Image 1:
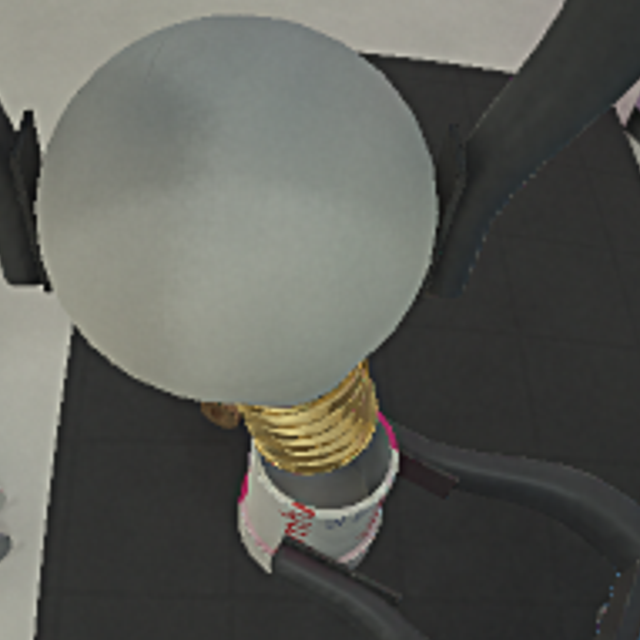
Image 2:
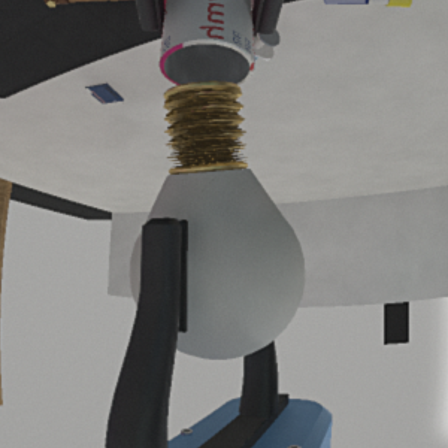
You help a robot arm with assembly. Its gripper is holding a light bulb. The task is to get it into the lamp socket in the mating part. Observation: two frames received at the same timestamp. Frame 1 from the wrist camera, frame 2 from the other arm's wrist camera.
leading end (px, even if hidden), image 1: (315, 421)
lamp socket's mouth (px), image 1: (325, 448)
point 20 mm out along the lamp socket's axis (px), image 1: (338, 397)
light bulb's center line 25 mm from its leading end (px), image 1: (288, 347)
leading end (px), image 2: (202, 90)
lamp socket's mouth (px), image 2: (206, 69)
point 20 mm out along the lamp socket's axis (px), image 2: (205, 126)
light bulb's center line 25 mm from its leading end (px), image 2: (208, 168)
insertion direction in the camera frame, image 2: [0.00, -0.94, 0.34]
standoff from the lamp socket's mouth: 5.8 mm
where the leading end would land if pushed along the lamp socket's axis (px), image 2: (202, 75)
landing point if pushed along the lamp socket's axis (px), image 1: (312, 435)
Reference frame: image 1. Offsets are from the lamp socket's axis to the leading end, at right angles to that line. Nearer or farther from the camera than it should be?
farther
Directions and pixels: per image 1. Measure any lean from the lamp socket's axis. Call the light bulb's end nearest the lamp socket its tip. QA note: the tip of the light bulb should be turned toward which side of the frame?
Left
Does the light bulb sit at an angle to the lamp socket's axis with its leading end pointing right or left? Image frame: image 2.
left
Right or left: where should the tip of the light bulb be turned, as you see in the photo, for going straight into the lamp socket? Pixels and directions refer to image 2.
right
